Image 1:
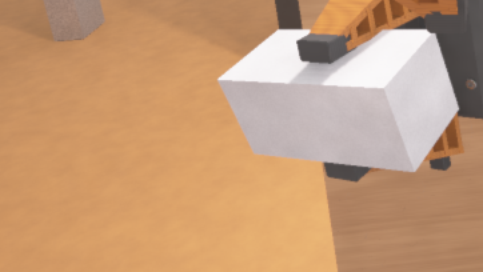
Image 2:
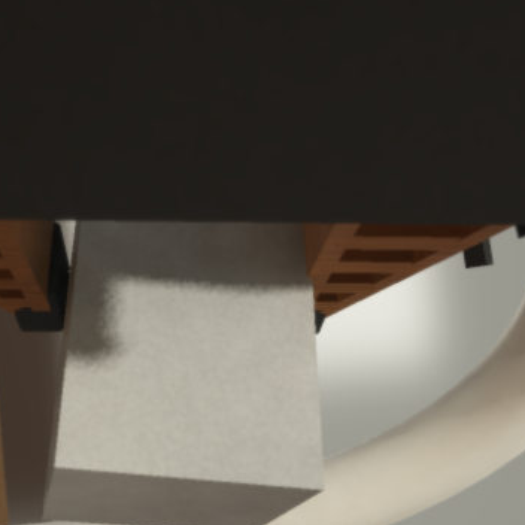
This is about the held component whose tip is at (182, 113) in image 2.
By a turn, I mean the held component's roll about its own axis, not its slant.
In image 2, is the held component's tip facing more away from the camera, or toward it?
away
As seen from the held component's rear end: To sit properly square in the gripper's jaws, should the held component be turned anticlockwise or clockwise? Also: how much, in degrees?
11° anticlockwise
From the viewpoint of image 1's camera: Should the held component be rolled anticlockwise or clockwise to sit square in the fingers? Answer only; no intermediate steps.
clockwise
